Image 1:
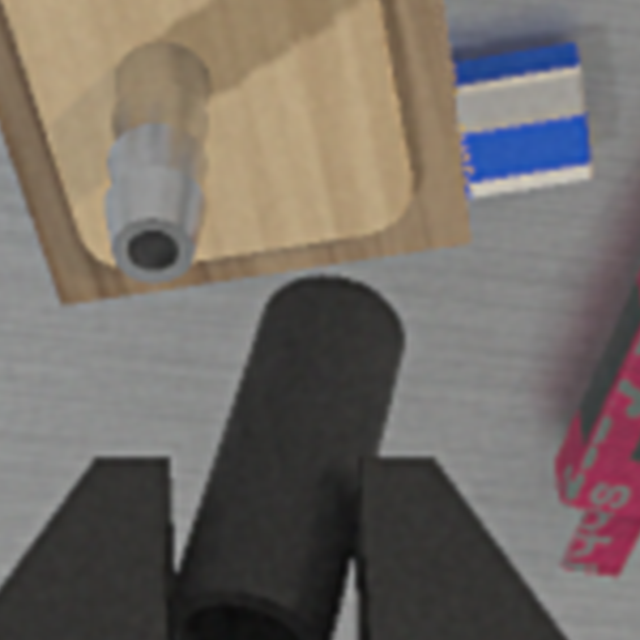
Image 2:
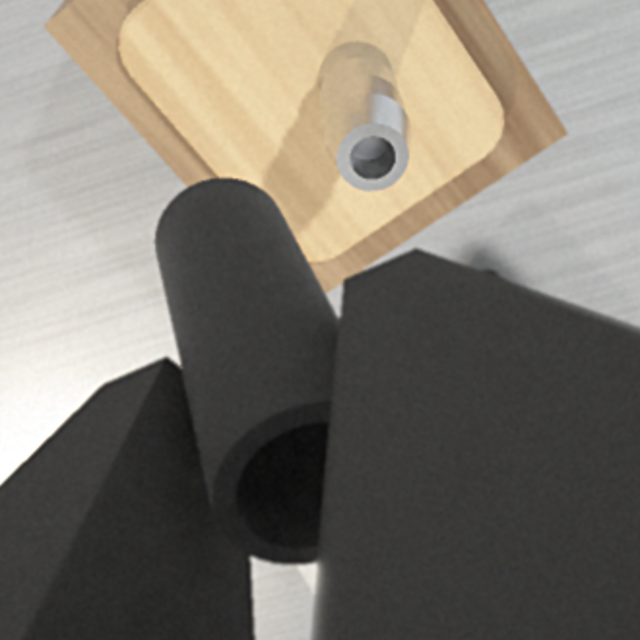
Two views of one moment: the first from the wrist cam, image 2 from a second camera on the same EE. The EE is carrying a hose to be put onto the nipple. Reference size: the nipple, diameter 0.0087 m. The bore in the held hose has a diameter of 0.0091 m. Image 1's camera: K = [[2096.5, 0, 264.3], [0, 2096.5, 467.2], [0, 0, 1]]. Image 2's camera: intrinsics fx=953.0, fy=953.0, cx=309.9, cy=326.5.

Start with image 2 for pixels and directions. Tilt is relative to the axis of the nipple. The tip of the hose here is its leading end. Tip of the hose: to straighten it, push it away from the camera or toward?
Toward
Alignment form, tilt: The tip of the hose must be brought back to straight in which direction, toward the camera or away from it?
The tip must be brought back 2.1° toward the camera.
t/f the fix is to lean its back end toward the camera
false
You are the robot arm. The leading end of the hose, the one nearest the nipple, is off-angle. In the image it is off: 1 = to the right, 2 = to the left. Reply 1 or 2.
2
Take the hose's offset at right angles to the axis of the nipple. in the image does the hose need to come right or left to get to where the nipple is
right
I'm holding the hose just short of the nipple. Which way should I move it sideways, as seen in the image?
Right.
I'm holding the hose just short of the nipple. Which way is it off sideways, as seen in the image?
Left.
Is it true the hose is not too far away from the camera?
No
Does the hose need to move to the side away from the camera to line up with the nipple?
No
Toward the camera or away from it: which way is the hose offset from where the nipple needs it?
Away
